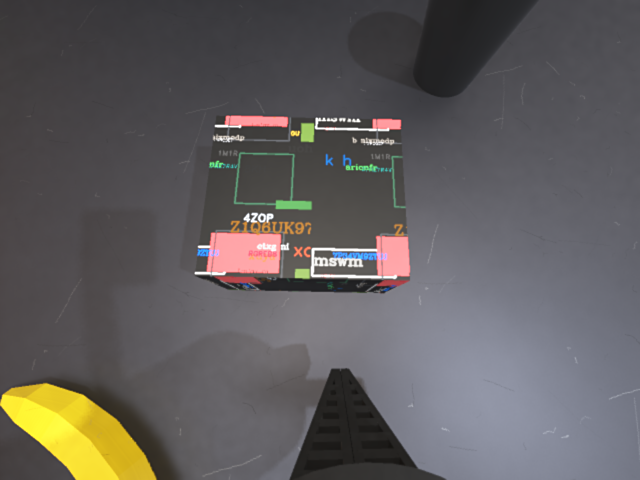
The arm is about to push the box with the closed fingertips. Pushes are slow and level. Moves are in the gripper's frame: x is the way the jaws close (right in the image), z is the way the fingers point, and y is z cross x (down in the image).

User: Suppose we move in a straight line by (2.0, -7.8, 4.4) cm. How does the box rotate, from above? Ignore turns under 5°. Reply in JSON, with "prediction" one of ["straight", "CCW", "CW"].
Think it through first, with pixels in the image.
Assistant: The push goes from (340, 378) to (371, 196).
In the image, it goes mostly up.
The center of mass is at (307, 212). Projected to the push's height, it's at (306, 205).
The push's line passes right of the center of mass.
Pushing up, right of the center of mass, turns it counterclockwise.
Answer: {"prediction": "CCW"}

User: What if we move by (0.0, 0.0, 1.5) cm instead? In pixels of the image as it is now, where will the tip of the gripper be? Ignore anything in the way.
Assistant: (337, 357)

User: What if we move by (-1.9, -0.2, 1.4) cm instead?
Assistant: (299, 356)

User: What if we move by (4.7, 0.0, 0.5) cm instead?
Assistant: (437, 369)

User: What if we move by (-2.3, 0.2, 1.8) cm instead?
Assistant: (292, 359)

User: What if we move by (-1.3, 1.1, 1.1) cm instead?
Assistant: (312, 383)

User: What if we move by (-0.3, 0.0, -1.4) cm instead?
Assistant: (335, 402)

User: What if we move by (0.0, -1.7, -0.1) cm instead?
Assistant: (341, 346)
